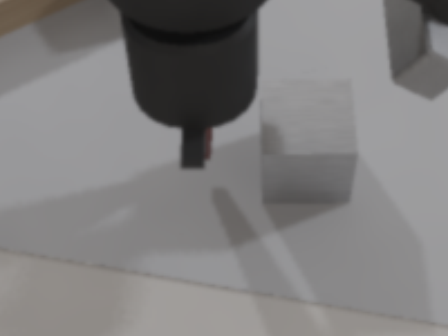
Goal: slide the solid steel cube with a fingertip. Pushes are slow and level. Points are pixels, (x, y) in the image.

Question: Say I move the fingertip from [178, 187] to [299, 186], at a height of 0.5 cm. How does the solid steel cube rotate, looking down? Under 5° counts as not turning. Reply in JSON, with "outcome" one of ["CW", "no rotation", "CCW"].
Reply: {"outcome": "CCW"}
